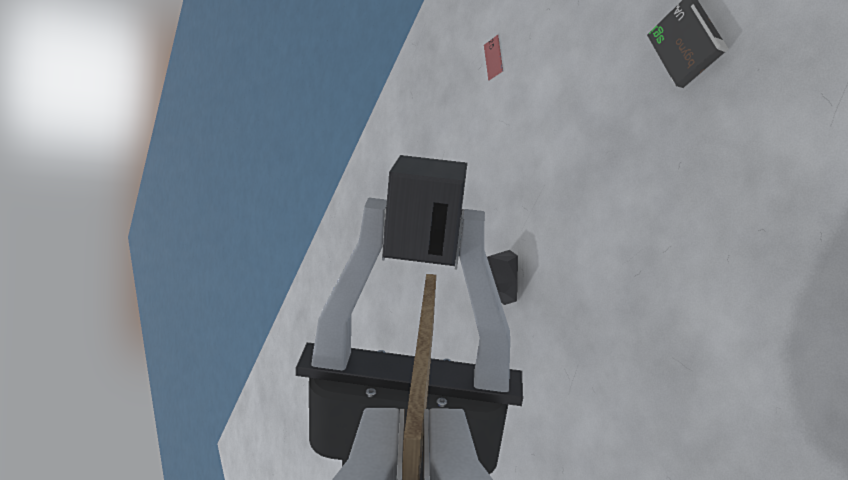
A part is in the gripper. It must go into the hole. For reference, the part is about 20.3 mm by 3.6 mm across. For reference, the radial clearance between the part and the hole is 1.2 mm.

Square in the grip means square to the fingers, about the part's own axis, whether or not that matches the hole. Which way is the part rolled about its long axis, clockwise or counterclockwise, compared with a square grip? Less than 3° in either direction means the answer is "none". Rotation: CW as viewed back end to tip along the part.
none

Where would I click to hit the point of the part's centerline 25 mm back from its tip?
(425, 335)

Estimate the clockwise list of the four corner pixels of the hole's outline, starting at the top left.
(433, 202), (448, 204), (442, 256), (428, 254)

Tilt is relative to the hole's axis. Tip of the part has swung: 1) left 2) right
1

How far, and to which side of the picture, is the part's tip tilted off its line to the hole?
2° to the left

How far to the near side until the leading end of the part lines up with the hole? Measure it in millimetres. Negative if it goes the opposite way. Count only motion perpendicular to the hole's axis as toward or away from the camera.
9.2

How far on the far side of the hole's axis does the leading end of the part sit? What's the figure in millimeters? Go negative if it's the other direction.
9.2

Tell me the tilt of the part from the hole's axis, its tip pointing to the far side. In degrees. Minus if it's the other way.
-1

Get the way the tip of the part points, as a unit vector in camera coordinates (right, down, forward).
[0.06, -0.34, 0.94]

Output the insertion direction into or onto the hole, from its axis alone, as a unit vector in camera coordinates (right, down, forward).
[0.09, -0.32, 0.94]

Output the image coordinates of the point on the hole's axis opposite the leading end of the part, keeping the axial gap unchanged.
(427, 274)

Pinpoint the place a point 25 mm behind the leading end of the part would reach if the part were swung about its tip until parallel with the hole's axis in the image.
(423, 333)

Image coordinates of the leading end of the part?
(429, 300)

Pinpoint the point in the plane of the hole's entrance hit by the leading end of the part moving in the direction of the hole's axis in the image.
(440, 251)

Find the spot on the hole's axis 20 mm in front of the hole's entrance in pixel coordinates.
(434, 245)

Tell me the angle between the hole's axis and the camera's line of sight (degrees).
18

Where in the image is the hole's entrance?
(438, 229)

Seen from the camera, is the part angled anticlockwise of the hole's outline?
Yes

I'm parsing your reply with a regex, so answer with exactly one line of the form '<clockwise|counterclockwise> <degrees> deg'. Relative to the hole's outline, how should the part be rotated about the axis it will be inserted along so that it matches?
clockwise 3 deg
